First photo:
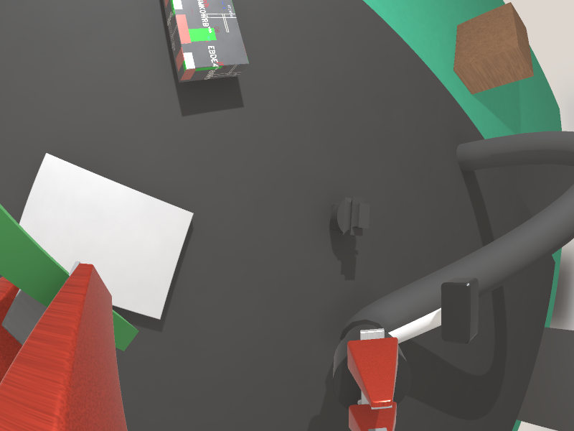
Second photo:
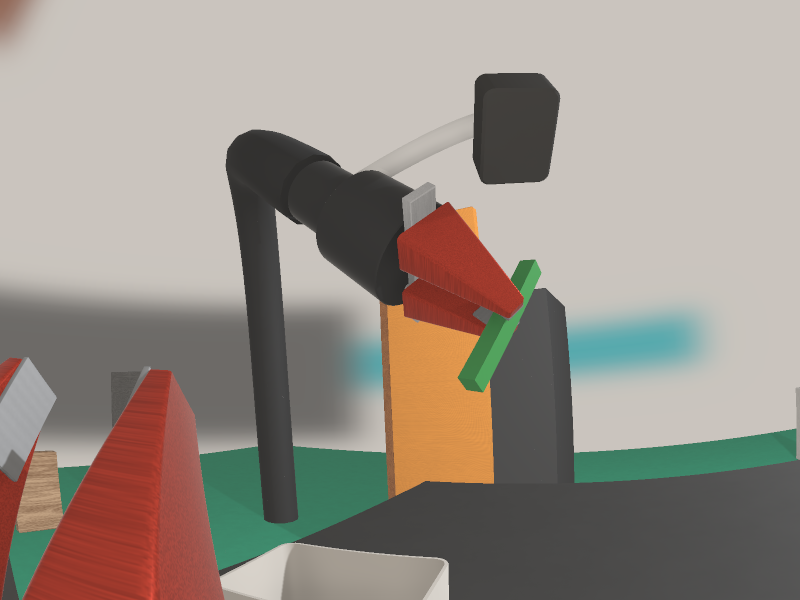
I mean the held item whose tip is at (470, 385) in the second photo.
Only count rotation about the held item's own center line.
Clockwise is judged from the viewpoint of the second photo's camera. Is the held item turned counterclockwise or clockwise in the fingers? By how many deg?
30° counterclockwise
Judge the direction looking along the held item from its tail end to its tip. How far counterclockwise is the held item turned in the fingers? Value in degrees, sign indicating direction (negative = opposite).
-30
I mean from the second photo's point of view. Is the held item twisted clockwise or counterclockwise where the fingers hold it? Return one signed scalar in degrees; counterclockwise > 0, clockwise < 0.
30
